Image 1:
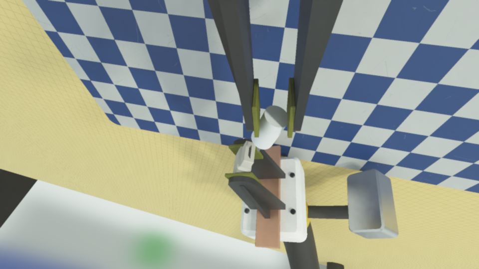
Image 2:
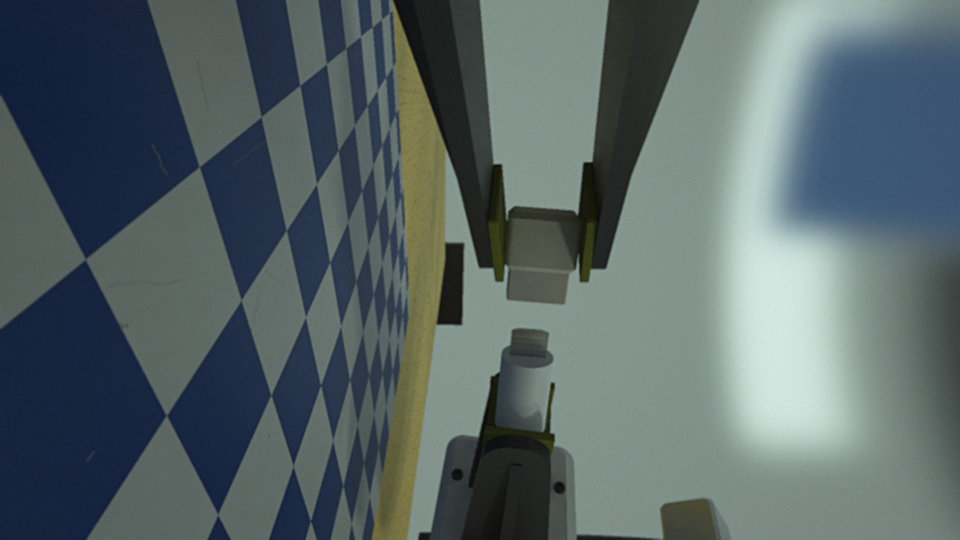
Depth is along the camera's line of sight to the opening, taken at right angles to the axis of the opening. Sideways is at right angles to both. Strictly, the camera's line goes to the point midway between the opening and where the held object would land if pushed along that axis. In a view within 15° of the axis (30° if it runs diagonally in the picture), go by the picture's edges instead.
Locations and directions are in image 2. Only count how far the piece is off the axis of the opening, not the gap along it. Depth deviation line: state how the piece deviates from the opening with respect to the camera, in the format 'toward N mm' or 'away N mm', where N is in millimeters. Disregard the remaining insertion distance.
toward 2.7 mm
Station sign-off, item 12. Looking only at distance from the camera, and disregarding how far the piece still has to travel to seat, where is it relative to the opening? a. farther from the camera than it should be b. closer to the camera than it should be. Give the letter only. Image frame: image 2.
b
